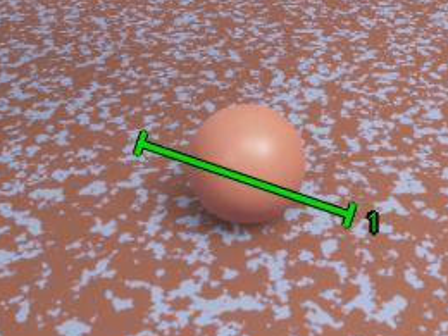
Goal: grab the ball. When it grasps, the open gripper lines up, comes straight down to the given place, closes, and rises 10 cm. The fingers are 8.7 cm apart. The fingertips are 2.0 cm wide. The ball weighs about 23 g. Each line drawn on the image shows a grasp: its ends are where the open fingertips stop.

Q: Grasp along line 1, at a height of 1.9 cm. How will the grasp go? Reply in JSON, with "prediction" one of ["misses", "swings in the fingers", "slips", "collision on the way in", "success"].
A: {"prediction": "success"}
